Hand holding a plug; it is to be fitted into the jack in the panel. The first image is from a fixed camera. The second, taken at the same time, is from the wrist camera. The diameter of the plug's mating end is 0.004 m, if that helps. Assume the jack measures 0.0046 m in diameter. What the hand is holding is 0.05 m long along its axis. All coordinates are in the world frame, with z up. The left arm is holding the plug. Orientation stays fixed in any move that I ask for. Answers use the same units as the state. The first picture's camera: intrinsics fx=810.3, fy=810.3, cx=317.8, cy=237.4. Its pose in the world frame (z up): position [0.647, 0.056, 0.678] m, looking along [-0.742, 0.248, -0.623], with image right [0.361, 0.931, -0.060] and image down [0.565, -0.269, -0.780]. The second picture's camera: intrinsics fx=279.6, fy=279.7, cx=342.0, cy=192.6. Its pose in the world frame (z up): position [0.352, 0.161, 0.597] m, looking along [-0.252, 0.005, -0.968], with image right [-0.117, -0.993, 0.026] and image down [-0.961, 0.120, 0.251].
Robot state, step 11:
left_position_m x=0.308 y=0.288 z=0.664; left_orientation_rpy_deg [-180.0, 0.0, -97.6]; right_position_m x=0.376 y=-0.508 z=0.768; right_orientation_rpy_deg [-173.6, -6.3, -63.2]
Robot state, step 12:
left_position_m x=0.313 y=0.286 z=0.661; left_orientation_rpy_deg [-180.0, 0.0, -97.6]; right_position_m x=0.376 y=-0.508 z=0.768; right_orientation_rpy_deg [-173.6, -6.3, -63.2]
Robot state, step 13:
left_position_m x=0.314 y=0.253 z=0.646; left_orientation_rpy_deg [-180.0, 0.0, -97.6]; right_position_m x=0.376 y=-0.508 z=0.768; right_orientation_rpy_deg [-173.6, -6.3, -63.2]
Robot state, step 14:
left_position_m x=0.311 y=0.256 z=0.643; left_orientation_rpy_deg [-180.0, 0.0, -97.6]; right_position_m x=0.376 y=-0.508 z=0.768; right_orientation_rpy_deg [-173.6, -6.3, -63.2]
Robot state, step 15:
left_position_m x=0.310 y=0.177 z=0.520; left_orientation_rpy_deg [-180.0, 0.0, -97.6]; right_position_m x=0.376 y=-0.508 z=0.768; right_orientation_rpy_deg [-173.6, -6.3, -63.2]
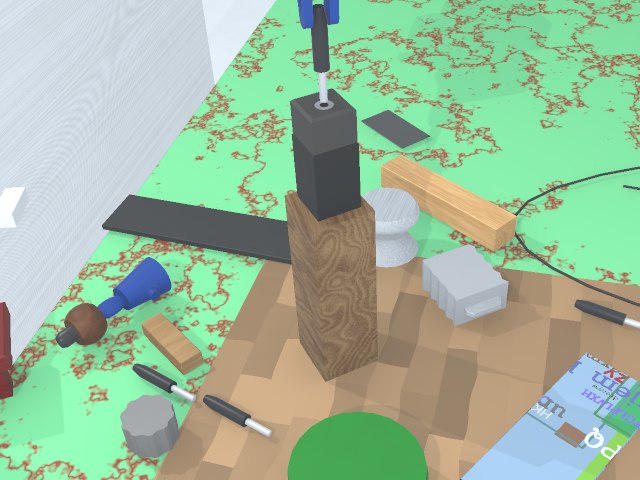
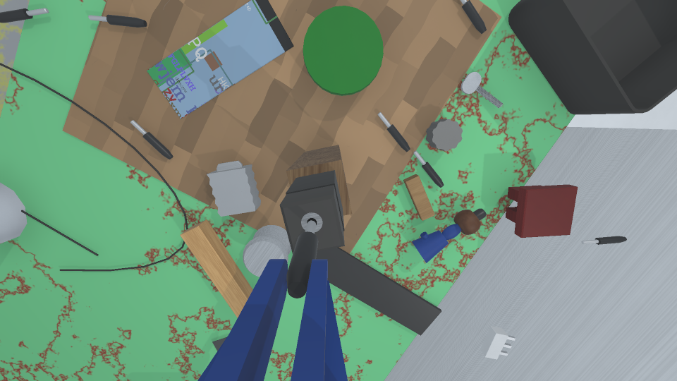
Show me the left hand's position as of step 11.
x=0.308 y=0.288 z=0.664
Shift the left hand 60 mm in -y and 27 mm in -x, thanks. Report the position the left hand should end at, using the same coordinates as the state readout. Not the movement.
x=0.283 y=0.117 z=0.520
